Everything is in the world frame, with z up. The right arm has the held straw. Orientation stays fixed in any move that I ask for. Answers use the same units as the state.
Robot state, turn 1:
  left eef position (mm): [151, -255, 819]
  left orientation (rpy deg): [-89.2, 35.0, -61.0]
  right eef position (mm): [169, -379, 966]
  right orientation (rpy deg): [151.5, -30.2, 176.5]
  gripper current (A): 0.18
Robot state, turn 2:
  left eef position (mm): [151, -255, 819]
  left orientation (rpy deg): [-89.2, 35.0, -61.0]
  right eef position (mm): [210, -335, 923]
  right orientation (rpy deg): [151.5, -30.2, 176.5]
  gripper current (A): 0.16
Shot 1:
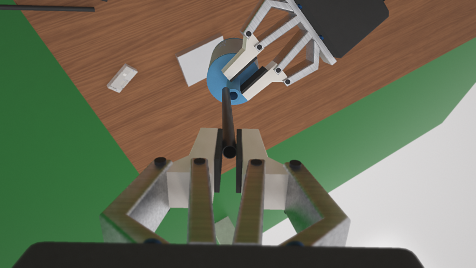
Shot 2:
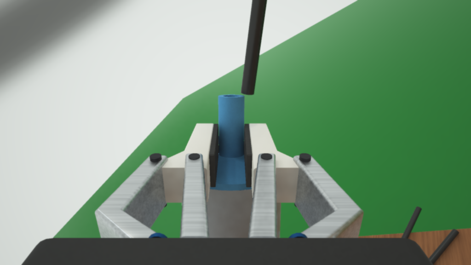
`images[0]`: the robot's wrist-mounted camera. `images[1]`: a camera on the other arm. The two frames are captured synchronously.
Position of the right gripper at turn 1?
[169, -379, 966]
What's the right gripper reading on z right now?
923
